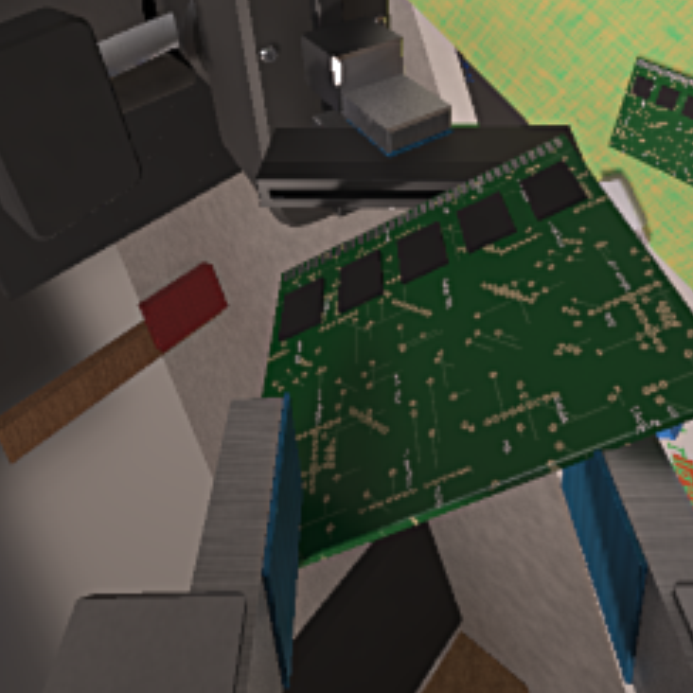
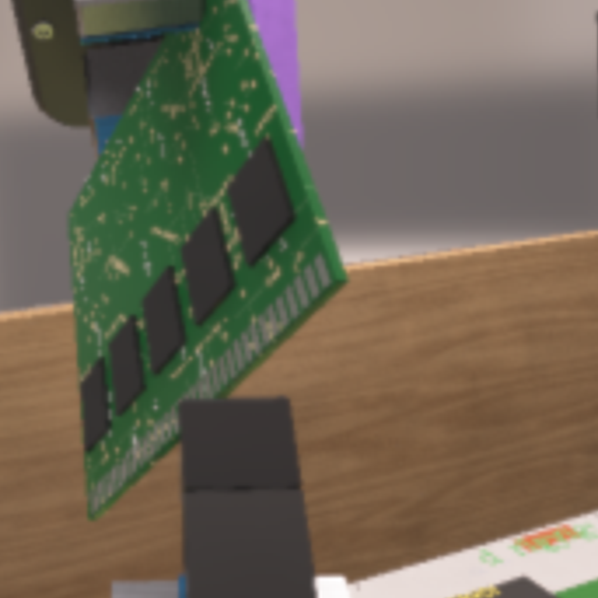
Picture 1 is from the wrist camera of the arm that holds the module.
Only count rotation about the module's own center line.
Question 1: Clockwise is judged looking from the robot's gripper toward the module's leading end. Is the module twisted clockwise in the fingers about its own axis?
no
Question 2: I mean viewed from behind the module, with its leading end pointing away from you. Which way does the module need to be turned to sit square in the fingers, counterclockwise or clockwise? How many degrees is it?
27 degrees clockwise
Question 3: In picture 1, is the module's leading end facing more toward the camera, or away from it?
away
